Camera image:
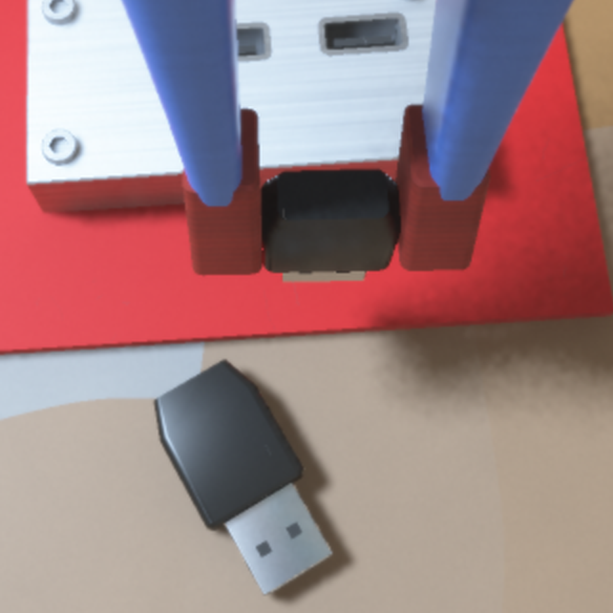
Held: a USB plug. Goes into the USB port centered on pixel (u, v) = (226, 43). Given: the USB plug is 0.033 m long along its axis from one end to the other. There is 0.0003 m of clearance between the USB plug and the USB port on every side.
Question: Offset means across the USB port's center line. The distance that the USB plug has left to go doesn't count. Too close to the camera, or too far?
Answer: Too close.

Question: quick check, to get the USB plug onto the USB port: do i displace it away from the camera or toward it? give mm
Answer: away from the camera, 40.0 mm

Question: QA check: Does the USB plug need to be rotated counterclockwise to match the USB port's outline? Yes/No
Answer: Yes

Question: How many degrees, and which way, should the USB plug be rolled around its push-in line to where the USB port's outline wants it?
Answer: 3° counterclockwise.

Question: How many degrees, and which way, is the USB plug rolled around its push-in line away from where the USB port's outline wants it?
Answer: 3° clockwise.

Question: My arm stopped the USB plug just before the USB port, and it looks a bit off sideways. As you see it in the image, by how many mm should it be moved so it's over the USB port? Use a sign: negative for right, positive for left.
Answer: +14.4 mm

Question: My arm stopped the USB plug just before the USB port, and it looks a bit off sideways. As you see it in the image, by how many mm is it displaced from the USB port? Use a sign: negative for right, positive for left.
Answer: -14.4 mm
